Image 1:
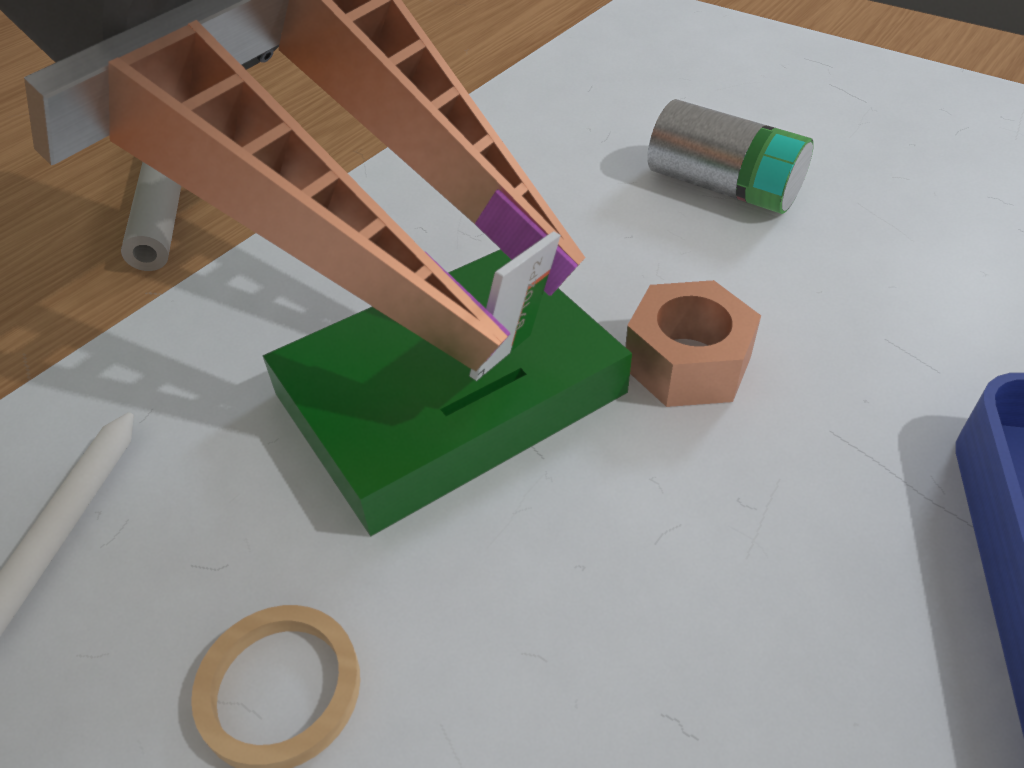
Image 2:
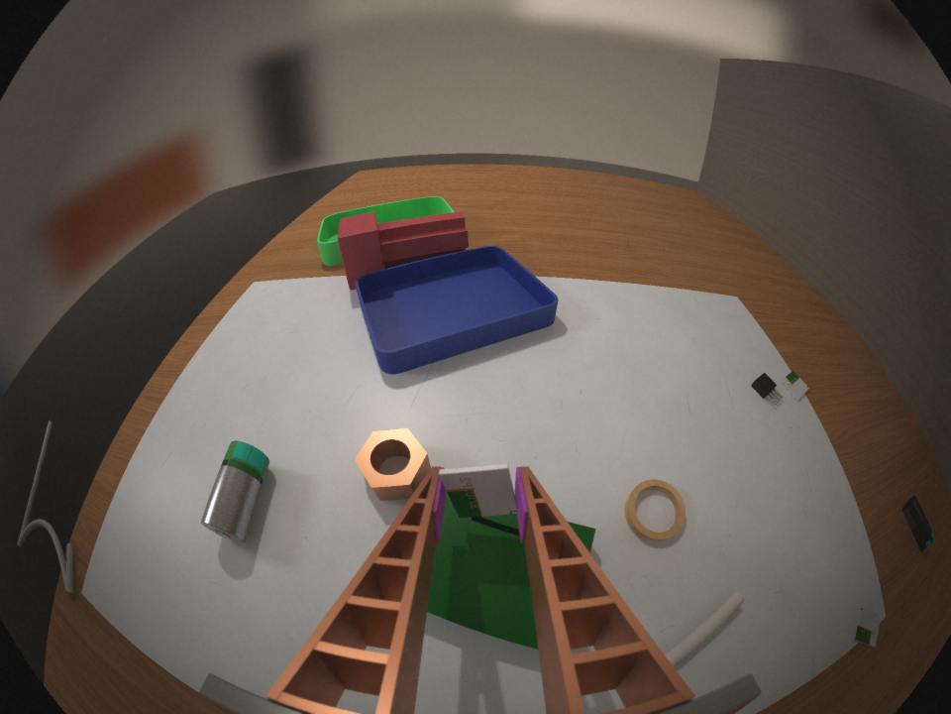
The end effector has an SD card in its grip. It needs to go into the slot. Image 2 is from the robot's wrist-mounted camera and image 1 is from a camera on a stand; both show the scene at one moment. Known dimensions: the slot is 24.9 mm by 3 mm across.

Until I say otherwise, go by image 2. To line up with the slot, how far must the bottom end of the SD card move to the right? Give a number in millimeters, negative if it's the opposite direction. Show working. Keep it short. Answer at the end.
Bottom at (488, 514), slot at (498, 526)
Gap along the axis ≈ 10.2 mm
Pushed straight in, it lands at (487, 521)
Its miss has a component of 11.9 px to the left
Scale that way ≈ 2.31 px/mm
Offset = 11.9 / 2.31 = 5.2 mm
Answer: +5.2
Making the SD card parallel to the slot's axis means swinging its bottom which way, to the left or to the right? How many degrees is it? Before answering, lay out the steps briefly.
Bottom at (488, 514)
30 mm back along its center line: (474, 472)
If it were straight, that would be at (490, 484)
The difference has a component of 17.5 px to the left
At about 2.96 px/mm, that's 17.5 / 2.96 = 5.9 mm
Its back end leans asin(5.9 / 30) = 11° that way, so its bottom points to the right
Answer: Left, 11 degrees
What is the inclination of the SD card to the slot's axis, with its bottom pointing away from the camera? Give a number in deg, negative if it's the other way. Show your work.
Bottom at (488, 514)
30 mm back along its center line: (474, 472)
If it were straight, that would be at (490, 484)
The difference has a component of 11.1 px further from the camera
At about 2.63 px/mm, that's 11.1 / 2.63 = 4.2 mm
Its back end leans asin(4.2 / 30) = 8° that way, so its bottom points nearer to the camera
Answer: -8
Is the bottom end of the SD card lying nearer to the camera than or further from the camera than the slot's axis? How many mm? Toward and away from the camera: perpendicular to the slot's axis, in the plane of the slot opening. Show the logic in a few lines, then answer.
Image 2: bottom at (488, 514), slot at (498, 526)
Image 1: bottom at (501, 355), slot at (484, 391)
Let g be the gap along the axis, d the offset away from image 2's camera, and s the offset to the right in image 2
s ≈ -5.1 mm
In image 2 it looks 4.4 mm out along the axis: 0.3 g + 0.95 d + 0.05 s = 4.4
In image 1 it looks 8.6 mm out along the axis: 0.67 g - 0.54 d - 0.51 s = 8.6
Solving: g = 10.3 mm, d = 1.7 mm
Answer: Further, 1.7 mm
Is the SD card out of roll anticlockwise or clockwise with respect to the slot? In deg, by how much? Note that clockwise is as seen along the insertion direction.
Anticlockwise, 21 degrees
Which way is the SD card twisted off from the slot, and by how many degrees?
Counterclockwise, 21°
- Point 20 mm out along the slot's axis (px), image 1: (479, 335)
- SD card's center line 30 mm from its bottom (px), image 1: (527, 259)
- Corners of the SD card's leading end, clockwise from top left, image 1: (469, 376), (523, 332), (530, 336), (476, 381)
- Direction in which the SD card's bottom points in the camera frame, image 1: [-0.21, 0.71, 0.67]
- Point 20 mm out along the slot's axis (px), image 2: (501, 511)
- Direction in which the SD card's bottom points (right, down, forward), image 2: [0.17, 0.81, 0.56]
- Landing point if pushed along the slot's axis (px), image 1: (502, 383)
